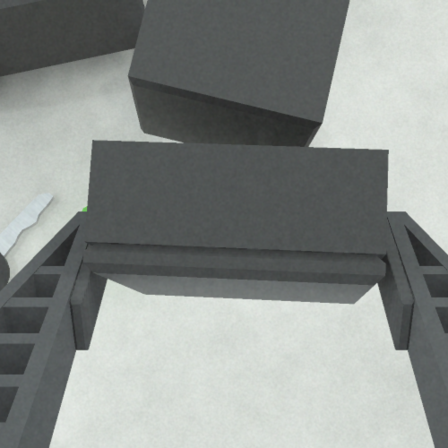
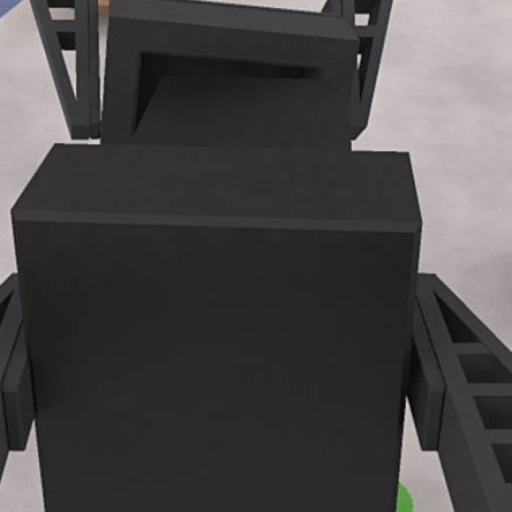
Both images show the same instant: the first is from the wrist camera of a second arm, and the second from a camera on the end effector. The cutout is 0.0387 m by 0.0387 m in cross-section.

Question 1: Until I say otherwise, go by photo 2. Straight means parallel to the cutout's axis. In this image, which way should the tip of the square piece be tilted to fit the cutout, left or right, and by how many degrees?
Left, 10 degrees

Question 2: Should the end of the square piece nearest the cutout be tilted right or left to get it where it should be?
left

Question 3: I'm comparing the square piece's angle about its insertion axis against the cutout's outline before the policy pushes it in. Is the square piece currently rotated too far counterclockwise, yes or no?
Yes.

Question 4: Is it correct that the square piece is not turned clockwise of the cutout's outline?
Yes

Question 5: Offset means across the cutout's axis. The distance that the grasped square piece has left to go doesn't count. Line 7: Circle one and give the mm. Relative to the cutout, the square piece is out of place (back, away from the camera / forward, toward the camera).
Back, away from the camera, 1.5 mm

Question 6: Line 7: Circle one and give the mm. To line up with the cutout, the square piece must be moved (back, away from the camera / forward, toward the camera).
Forward, toward the camera, 1.5 mm

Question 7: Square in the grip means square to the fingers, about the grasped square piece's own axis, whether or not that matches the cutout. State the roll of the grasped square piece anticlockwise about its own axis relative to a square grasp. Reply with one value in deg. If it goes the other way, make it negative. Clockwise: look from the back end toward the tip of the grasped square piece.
0

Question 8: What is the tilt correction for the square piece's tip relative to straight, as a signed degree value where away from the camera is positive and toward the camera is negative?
-3°

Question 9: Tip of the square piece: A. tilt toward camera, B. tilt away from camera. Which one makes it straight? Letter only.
A
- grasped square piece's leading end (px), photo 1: [220, 131]
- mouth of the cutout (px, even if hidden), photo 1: [247, 177]
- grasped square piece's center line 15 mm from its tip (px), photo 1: [236, 65]
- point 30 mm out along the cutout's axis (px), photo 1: [254, 41]
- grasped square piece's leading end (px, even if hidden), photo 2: [254, 163]
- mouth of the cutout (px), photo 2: [221, 148]
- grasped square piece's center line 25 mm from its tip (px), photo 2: [246, 210]
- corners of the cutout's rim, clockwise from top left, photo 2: [141, 53], [321, 70], [294, 232], [127, 221]
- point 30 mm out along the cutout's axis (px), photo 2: [234, 203]
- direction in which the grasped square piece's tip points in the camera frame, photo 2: [0.09, -0.48, 0.88]
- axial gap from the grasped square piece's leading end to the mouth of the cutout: 9.6 mm
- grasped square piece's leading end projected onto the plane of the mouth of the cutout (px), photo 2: [249, 147]
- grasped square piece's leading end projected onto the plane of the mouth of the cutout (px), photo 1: [218, 175]

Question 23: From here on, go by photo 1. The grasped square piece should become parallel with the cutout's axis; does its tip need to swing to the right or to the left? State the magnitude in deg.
10 degrees right

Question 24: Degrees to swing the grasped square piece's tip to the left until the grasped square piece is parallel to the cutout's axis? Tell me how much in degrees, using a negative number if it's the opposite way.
-10
